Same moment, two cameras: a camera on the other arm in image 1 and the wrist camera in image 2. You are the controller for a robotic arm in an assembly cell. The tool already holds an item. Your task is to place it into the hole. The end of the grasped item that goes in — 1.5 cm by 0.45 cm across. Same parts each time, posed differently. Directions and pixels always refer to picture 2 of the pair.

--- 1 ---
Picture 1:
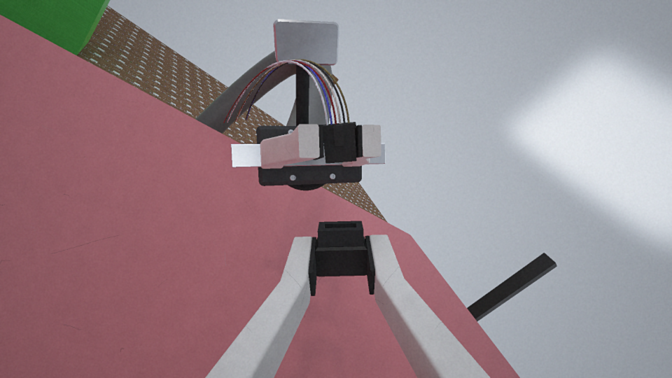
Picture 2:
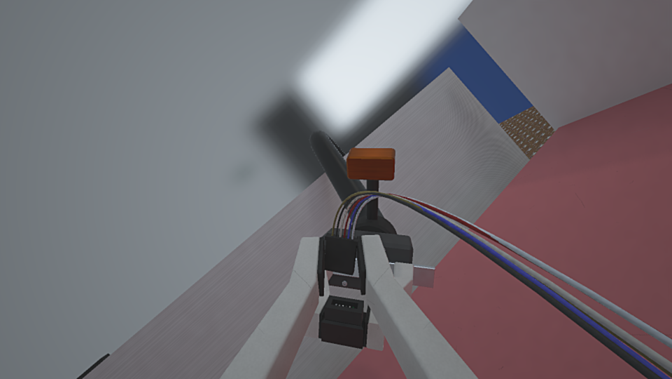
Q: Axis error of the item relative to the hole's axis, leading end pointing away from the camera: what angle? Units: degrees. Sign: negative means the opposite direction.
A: -5
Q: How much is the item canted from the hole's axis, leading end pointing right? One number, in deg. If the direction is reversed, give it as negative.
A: -4
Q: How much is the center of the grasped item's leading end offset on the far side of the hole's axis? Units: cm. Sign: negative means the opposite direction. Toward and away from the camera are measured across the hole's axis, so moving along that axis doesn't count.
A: -1.16
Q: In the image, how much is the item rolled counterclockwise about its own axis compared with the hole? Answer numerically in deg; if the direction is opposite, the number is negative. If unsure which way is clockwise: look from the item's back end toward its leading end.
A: 0
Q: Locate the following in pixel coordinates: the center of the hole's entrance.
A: (344, 303)
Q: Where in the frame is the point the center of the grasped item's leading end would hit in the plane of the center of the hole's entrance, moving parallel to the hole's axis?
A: (338, 318)
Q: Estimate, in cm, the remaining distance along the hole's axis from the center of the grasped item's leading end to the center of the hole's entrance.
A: 2.90 cm

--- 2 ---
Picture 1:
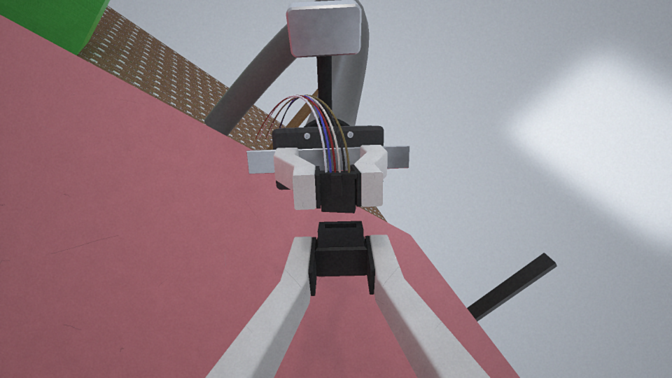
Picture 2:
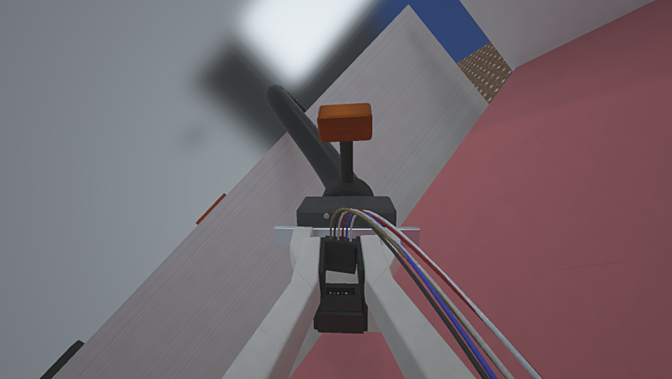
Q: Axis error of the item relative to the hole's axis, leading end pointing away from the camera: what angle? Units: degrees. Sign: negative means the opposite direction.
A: -3
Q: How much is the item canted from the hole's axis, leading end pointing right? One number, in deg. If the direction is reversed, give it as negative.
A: 0
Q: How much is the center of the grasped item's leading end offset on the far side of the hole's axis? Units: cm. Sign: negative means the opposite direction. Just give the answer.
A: +0.49
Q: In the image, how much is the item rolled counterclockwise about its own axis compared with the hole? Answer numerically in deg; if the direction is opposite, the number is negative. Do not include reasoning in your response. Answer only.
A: -10
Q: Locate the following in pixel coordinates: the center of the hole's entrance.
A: (340, 291)
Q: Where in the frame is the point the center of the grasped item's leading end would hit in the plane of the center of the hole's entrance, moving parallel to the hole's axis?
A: (341, 283)
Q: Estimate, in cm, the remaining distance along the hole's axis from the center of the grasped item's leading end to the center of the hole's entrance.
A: 0.95 cm

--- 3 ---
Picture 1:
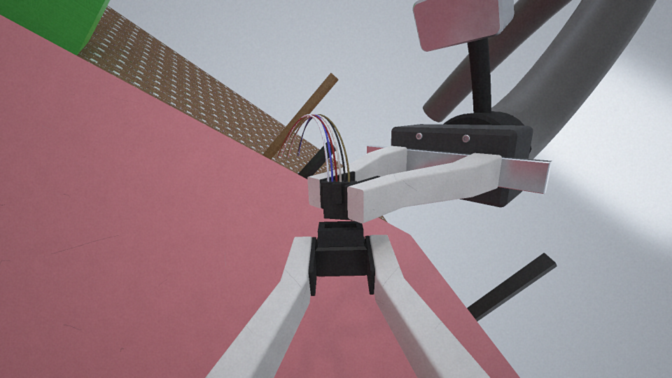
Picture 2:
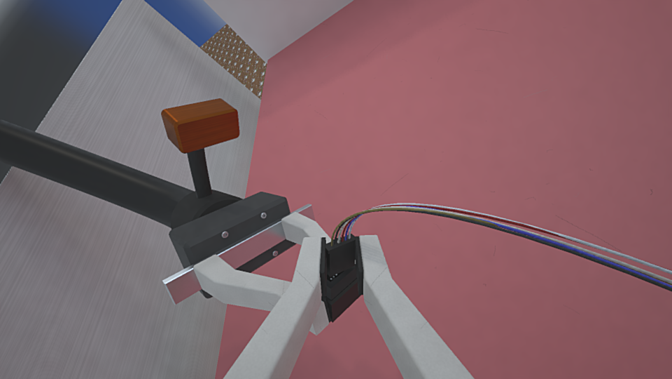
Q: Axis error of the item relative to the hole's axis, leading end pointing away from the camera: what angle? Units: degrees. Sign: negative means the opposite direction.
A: +1
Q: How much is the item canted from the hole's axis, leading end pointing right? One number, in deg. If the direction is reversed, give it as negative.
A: -2
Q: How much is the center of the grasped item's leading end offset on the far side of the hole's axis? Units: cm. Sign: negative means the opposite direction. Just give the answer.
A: -0.14
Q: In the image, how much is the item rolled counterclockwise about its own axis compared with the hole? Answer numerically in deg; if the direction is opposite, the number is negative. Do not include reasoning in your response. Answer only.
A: -15
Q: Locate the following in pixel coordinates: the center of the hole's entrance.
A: (337, 271)
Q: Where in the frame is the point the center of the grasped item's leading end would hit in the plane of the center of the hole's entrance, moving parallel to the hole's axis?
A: (340, 273)
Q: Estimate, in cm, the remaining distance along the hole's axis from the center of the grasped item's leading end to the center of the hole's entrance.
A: 0.31 cm

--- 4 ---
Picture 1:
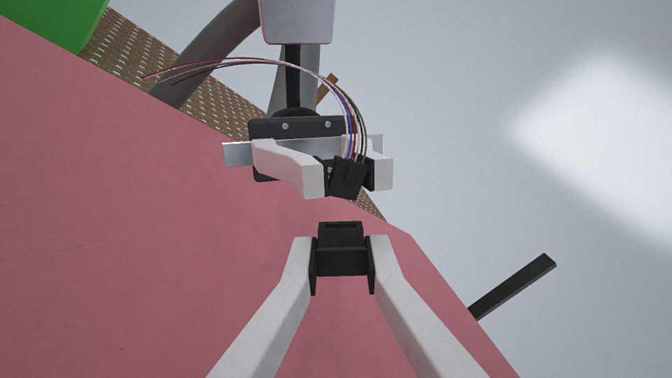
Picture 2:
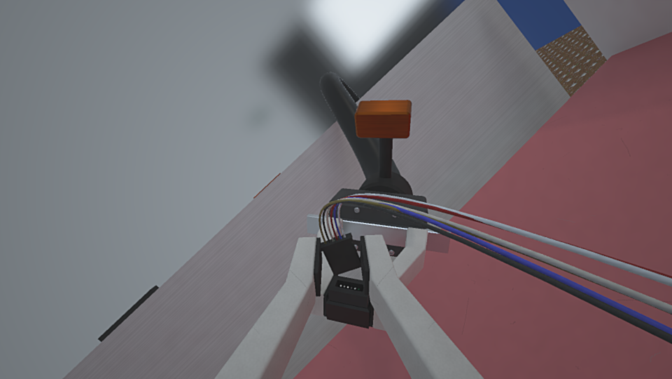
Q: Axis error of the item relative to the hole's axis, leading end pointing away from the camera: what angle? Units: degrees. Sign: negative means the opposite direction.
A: -7
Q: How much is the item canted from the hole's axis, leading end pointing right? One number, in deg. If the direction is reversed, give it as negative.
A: +19
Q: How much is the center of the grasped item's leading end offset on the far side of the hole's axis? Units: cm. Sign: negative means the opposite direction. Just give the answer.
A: -0.20
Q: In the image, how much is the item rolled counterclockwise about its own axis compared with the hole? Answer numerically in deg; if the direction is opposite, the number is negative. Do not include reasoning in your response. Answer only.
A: +18
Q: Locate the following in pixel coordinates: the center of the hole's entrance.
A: (349, 285)
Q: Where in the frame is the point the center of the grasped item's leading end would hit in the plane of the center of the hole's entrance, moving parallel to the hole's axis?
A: (348, 288)
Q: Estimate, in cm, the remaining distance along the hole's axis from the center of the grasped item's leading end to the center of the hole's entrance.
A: 1.41 cm

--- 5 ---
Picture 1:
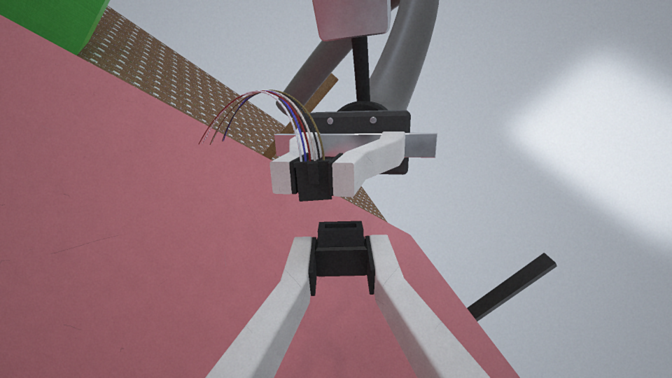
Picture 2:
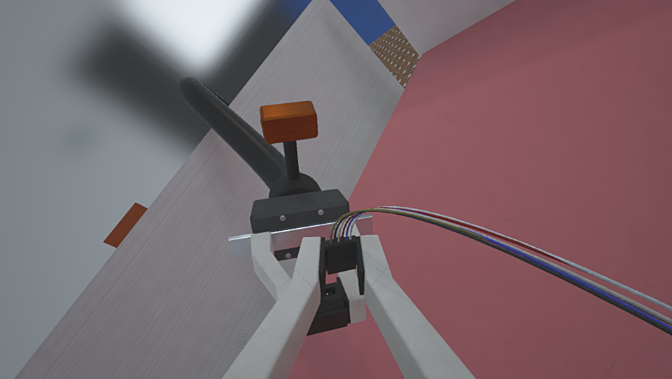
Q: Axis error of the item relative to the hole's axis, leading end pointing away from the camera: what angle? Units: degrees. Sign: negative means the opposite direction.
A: -3
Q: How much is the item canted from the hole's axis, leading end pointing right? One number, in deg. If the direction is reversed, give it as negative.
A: -1
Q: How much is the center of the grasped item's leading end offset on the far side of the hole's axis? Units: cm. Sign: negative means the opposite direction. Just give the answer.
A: +0.23
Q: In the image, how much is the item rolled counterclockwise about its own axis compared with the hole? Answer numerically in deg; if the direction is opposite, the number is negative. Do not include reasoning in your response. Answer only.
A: +3
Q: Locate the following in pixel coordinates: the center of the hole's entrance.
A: (321, 293)
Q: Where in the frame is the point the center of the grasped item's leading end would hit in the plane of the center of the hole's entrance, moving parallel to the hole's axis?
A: (341, 288)
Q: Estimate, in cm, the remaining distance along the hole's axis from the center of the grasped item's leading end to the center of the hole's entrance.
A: 1.40 cm

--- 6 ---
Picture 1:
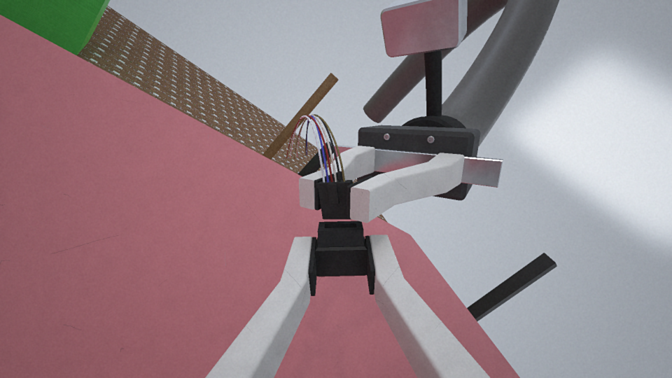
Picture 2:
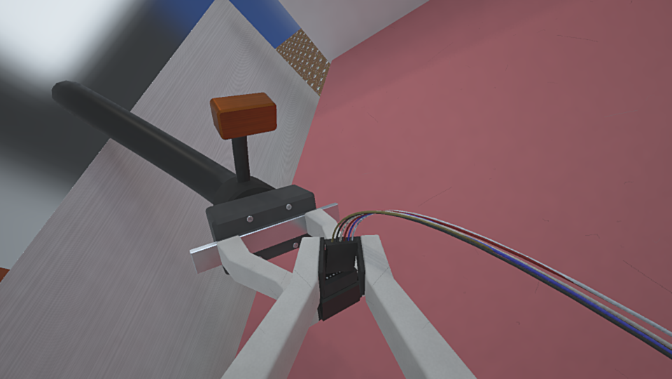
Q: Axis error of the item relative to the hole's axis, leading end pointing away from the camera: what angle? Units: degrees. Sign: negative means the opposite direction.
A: -2
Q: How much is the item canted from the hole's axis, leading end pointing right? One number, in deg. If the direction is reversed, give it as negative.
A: -5
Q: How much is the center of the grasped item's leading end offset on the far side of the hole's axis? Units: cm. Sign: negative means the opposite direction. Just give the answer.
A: -0.15
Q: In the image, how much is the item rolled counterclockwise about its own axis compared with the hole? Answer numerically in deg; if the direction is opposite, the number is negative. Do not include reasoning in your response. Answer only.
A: -18
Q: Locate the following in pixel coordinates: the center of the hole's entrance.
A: (335, 271)
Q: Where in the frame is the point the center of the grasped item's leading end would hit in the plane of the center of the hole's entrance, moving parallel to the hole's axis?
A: (338, 273)
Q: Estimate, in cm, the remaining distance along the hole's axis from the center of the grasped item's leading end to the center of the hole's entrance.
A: 0.31 cm
